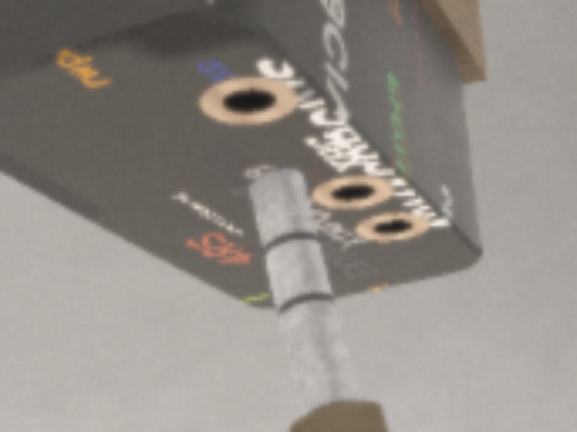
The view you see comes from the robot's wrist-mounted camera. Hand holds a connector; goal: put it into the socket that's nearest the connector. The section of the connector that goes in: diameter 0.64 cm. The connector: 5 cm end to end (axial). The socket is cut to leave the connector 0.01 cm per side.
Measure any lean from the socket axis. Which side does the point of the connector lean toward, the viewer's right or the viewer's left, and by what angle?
The viewer's left, 8°

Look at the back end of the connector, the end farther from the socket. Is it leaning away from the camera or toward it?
Toward it

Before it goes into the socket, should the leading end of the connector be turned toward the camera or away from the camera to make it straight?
toward

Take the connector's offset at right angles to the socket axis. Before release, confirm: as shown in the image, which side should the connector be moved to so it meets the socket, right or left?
Left

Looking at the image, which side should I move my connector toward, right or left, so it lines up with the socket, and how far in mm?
Left, 2.7 mm

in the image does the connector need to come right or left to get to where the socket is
left
